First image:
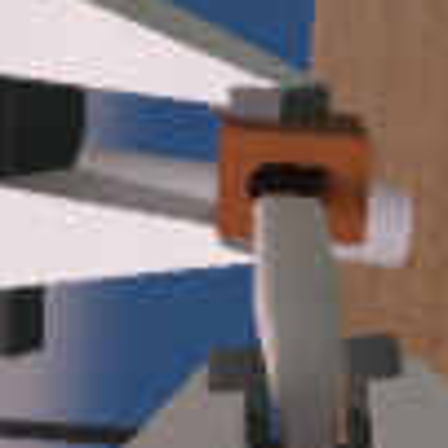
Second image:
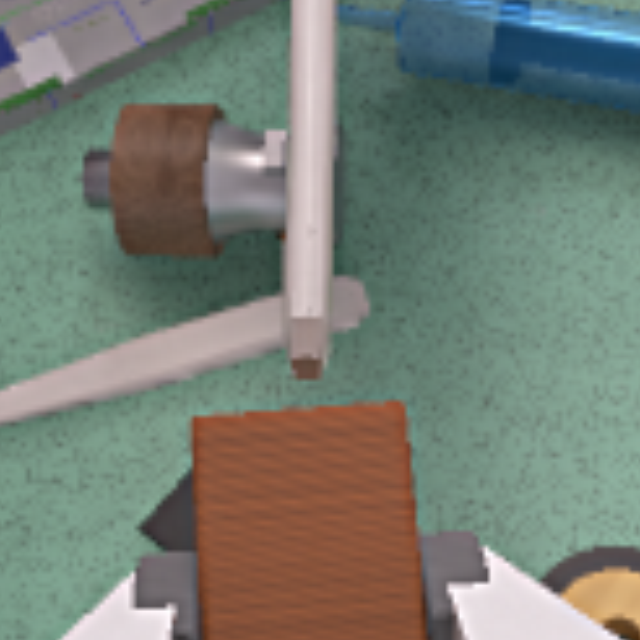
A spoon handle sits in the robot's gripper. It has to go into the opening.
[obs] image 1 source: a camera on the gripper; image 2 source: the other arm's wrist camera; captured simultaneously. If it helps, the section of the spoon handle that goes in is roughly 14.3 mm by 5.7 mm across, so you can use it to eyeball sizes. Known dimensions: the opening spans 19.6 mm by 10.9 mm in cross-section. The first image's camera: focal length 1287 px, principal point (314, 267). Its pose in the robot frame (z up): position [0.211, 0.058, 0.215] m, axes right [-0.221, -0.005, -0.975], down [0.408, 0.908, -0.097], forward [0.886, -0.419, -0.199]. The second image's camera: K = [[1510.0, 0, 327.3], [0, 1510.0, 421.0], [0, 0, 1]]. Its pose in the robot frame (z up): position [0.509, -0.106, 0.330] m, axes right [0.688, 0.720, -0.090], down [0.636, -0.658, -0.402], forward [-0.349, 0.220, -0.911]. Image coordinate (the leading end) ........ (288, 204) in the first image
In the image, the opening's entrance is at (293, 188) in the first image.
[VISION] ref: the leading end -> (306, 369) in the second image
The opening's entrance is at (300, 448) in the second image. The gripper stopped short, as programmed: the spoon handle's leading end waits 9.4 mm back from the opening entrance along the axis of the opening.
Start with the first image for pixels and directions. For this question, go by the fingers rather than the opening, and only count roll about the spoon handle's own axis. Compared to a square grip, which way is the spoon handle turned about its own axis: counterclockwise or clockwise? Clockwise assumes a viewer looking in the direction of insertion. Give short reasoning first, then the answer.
Across its leading end, its midline runs from (268, 203) to (309, 205)
Square in the fingers, that would run from (268, 205) to (309, 202)
So it's rolled about 8° clockwise
Answer: clockwise
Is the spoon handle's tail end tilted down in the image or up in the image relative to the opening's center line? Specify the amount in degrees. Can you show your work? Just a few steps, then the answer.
Leading end at (288, 204)
50 mm back along its center line: (296, 291)
If it were straight, that would be at (293, 265)
The difference has a component of 26.1 px down in the image
At about 5.69 px/mm, that's 26.1 / 5.69 = 4.6 mm
Its tail end leans asin(4.6 / 50) = 5° that way, so its leading end points up in the image
Answer: 5° down
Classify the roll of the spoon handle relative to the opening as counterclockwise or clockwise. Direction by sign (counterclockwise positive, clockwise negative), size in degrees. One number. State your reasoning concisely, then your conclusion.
Across its leading end, its midline runs from (268, 203) to (309, 205)
Matched to the opening, that would run from (268, 203) to (309, 205)
So it's rolled about 0°
Answer: 0
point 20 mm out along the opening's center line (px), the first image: (295, 208)
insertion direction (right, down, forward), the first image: [-0.04, -0.25, 0.97]
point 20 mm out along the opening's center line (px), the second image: (288, 290)
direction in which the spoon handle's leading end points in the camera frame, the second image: [-0.01, 0.95, -0.30]
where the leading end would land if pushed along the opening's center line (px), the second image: (312, 445)
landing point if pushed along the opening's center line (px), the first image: (288, 195)
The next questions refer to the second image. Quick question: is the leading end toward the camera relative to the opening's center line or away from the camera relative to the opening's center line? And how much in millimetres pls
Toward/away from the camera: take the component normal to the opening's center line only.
1.0 mm toward
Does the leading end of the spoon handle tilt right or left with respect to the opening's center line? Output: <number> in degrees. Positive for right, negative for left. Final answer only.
-5
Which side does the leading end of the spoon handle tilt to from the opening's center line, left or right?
left
